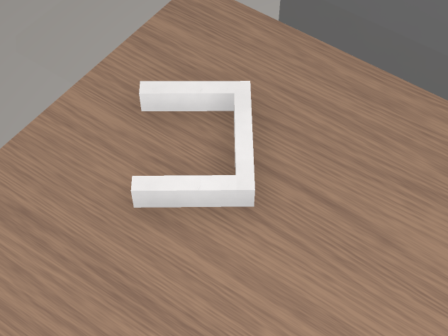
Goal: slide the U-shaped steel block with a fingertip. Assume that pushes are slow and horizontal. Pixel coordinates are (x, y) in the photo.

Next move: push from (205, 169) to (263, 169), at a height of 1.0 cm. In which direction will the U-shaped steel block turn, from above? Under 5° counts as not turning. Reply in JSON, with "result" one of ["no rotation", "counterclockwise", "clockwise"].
{"result": "counterclockwise"}

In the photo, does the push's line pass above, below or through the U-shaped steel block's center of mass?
Below it

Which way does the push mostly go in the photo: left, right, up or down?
right
